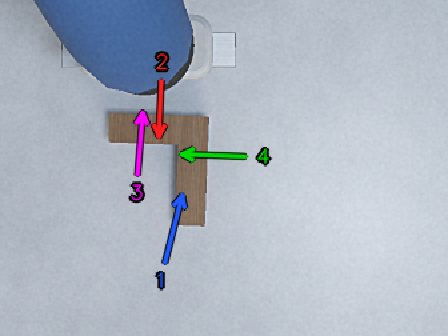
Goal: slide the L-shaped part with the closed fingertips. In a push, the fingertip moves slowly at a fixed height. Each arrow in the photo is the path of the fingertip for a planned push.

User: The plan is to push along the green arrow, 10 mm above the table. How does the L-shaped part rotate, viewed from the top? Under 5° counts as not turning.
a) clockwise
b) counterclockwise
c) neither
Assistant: c
